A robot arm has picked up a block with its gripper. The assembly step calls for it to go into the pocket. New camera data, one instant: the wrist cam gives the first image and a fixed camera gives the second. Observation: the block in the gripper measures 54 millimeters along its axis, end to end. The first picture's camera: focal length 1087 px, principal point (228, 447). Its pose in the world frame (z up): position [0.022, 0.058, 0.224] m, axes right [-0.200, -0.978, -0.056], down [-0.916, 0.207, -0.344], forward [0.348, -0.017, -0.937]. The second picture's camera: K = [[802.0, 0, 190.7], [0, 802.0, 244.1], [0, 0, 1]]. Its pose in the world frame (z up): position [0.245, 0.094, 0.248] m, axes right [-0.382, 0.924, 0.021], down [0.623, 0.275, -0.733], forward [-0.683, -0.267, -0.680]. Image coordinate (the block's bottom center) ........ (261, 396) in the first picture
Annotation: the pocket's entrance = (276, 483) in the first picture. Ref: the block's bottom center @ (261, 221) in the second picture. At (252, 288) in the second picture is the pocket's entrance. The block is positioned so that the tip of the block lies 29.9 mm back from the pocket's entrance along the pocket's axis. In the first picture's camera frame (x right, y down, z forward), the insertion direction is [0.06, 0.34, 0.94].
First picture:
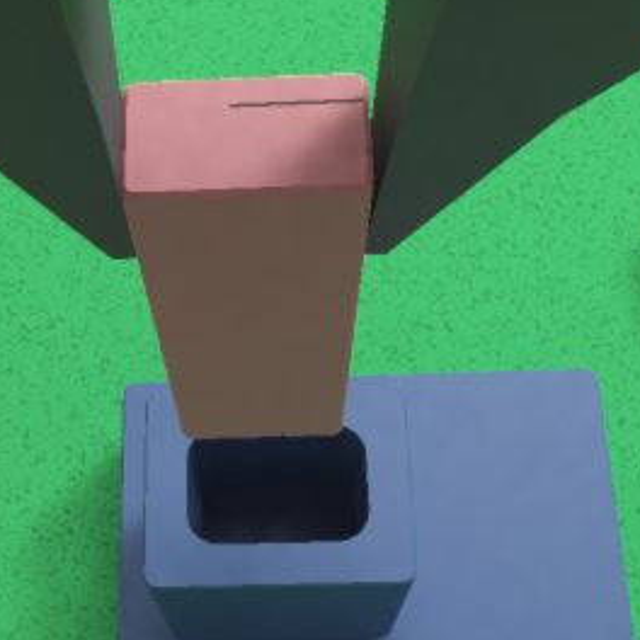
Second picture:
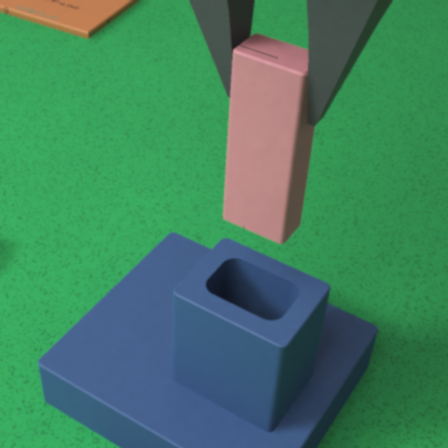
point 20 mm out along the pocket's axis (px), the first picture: (274, 437)
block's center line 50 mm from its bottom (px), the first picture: (246, 165)
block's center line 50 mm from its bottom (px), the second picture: (277, 68)
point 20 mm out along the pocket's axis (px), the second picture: (257, 241)
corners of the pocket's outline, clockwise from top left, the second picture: (230, 254), (305, 288), (276, 325), (199, 287)
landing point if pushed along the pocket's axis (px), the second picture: (253, 293)
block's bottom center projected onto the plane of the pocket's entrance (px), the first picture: (266, 472)
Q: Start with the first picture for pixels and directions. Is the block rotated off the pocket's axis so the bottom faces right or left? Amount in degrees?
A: 0°
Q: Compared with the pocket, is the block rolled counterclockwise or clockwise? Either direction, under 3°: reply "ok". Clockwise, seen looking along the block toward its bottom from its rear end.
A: ok
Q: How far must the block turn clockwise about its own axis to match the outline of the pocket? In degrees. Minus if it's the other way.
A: 0
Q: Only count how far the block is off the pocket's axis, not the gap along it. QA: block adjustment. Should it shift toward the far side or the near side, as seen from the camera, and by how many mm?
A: Near side, 1.9 mm
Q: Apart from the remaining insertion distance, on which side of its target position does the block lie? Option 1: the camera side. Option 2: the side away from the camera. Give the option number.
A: 2
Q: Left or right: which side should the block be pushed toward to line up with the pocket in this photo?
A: right
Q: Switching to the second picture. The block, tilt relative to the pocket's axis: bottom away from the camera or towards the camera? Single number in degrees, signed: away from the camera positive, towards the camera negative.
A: 0
